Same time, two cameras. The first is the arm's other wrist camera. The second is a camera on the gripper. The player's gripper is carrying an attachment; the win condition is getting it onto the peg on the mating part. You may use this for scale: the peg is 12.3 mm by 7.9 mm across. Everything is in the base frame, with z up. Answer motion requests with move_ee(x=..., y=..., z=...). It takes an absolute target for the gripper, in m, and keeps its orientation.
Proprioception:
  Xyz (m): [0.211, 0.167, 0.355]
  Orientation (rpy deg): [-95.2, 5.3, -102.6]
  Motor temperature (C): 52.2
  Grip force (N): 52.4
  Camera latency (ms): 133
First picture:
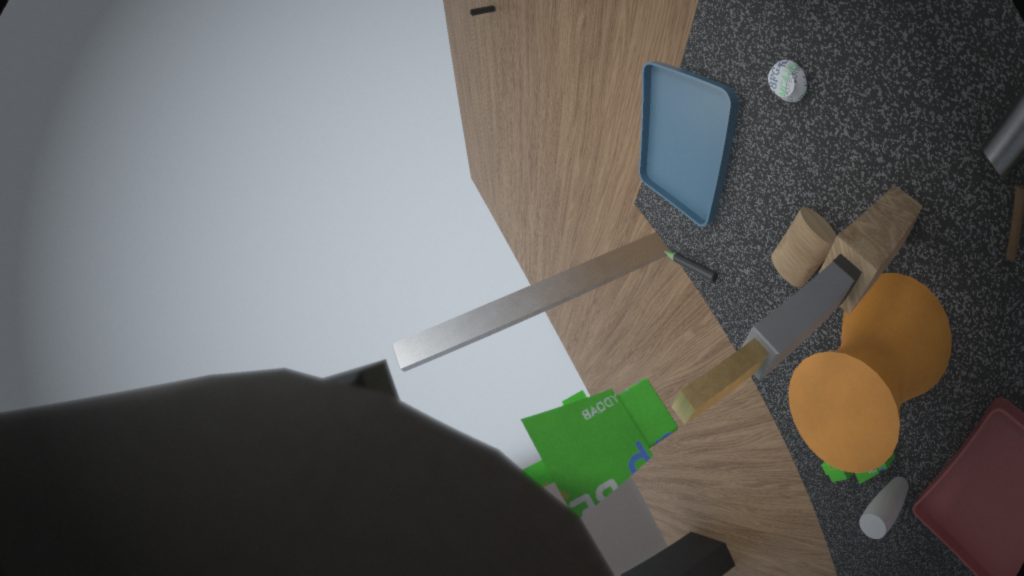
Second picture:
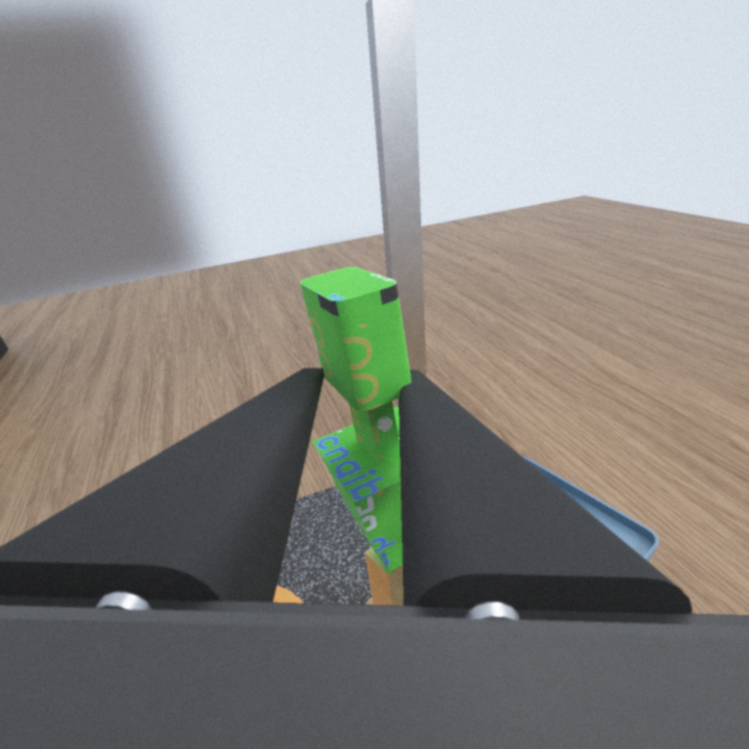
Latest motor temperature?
52.2 C
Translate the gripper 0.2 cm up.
move_ee(x=0.211, y=0.167, z=0.357)
